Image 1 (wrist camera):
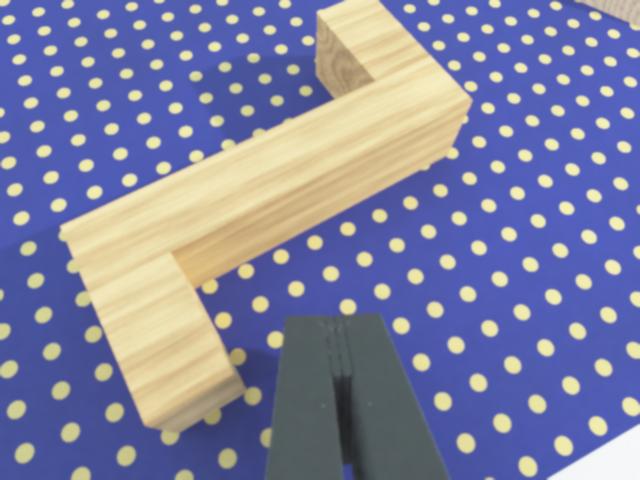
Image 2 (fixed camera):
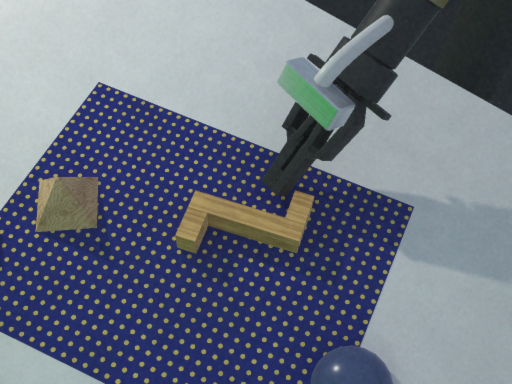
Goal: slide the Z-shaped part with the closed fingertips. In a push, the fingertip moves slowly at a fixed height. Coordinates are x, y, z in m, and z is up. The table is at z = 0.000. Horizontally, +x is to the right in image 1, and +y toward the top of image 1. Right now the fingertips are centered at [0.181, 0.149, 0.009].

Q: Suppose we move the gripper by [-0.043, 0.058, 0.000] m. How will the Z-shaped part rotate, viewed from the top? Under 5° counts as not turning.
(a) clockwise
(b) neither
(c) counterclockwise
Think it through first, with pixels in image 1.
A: The push goes from [333, 356] to [182, 151].
In image 1, it goes mostly up.
The center of mass is at [285, 184]. Projected to the push's height, it's at [285, 190].
The push's line passes left of the center of mass.
Pushing up, left of the center of mass, turns it clockwise.
Answer: a
